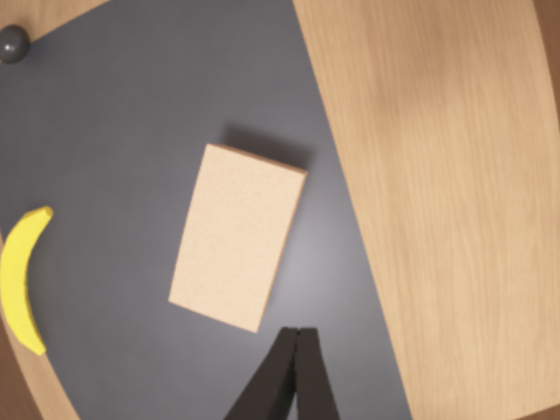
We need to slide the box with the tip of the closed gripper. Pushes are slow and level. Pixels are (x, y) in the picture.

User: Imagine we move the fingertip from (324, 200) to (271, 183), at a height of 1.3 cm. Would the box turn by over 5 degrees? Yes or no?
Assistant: Yes

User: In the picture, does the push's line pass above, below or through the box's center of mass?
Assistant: Above it

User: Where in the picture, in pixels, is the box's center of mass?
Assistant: (237, 236)
